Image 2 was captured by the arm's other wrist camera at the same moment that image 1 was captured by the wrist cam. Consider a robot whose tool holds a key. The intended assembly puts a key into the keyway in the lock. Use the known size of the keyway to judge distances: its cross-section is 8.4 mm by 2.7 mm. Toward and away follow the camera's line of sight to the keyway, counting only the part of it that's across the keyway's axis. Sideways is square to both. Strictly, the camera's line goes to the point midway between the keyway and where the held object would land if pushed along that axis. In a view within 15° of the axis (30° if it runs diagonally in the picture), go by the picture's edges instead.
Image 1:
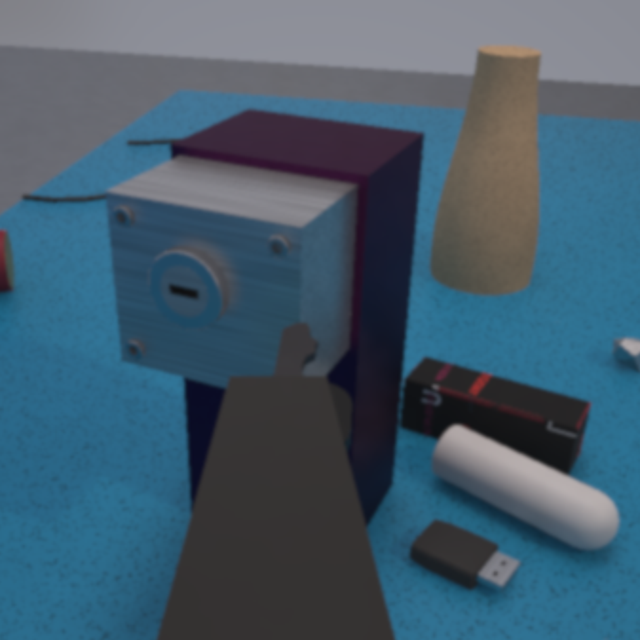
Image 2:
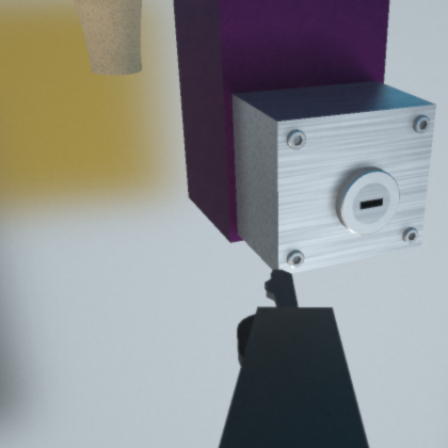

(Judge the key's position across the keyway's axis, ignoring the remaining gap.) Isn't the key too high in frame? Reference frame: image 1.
No

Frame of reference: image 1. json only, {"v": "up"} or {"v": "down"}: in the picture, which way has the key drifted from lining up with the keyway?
{"v": "down"}

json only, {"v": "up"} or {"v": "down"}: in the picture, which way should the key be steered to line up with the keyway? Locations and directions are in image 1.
{"v": "up"}

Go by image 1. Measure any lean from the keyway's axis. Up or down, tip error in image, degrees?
Up 15°

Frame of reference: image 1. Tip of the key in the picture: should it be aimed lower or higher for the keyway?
lower

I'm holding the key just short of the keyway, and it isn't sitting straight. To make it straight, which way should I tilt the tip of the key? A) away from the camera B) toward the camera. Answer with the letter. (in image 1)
B

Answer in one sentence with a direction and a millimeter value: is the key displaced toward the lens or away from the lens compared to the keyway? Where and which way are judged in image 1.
It is displaced 34 mm toward the lens.

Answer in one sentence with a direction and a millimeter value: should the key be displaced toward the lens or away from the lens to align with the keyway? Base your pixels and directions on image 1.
It should be displaced 34 mm away from the lens.

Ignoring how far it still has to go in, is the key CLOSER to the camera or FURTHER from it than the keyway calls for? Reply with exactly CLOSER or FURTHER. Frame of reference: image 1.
CLOSER
